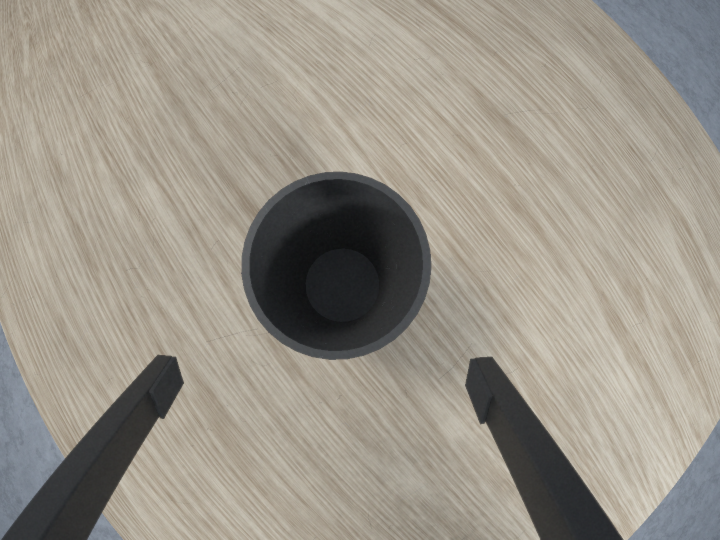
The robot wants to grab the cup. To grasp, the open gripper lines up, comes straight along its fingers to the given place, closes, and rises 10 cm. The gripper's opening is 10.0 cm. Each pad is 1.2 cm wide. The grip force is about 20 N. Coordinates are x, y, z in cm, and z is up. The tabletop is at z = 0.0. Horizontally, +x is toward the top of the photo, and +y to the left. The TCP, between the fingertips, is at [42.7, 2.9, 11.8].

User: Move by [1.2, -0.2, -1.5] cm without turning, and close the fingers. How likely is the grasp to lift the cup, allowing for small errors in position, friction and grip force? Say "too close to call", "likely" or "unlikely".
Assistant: unlikely

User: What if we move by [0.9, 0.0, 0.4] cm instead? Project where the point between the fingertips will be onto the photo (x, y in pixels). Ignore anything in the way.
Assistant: [317, 351]

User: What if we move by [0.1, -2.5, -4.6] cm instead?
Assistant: [384, 358]

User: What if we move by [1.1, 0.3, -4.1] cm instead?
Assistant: [321, 337]

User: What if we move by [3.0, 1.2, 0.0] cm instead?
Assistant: [285, 287]
